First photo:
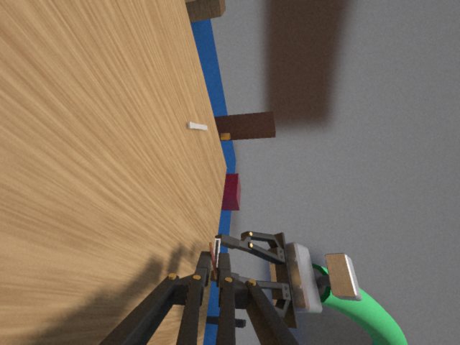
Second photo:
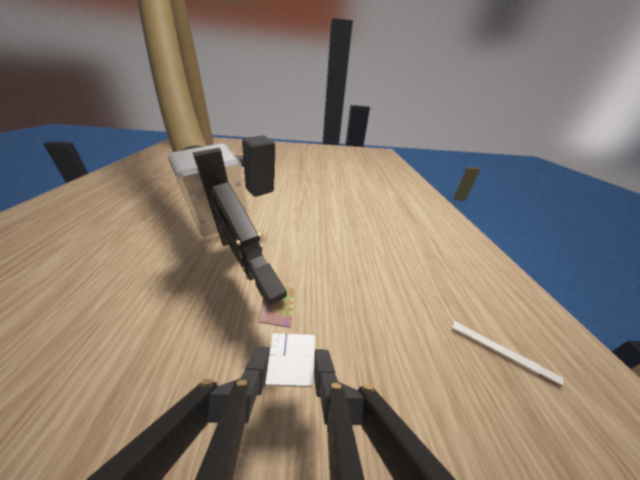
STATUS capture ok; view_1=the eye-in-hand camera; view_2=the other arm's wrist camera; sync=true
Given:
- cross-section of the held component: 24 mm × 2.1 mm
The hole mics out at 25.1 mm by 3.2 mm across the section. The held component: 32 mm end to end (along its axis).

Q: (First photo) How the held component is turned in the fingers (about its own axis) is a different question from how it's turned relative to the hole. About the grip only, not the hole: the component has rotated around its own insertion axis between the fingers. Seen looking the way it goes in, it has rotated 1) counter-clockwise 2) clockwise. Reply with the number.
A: 1

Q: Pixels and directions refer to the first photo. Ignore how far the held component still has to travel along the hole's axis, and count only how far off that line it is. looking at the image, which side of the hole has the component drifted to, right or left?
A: left

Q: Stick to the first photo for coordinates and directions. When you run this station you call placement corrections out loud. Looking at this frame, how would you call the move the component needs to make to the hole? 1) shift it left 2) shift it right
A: 2

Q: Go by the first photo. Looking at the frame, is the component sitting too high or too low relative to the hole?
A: Too low

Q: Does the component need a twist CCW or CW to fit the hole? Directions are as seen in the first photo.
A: It needs a 19° twist CW.

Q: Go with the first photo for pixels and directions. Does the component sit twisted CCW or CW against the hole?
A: It sits twisted 19° CCW.
